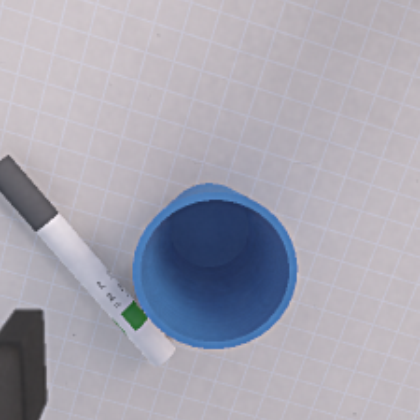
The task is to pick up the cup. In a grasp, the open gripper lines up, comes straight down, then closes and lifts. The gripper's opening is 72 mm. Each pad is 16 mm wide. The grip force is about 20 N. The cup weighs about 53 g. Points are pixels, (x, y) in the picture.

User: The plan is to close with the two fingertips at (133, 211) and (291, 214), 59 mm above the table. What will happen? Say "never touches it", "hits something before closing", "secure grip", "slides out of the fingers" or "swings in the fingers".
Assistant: secure grip
